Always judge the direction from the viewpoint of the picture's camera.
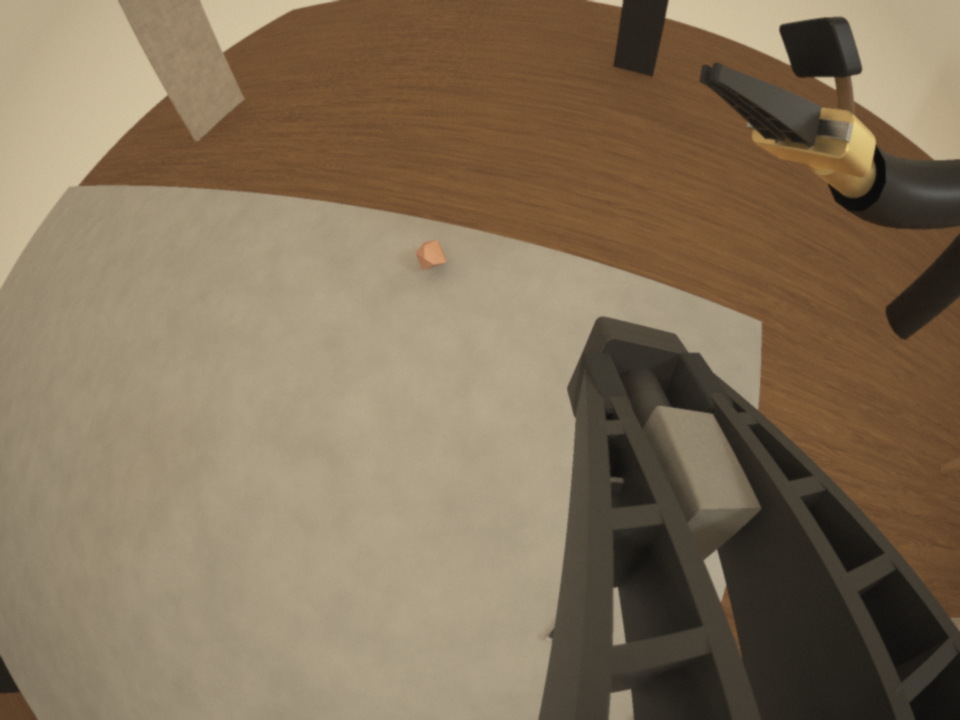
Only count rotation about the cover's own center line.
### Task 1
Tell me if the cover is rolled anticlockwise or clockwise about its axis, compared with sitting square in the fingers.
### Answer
clockwise
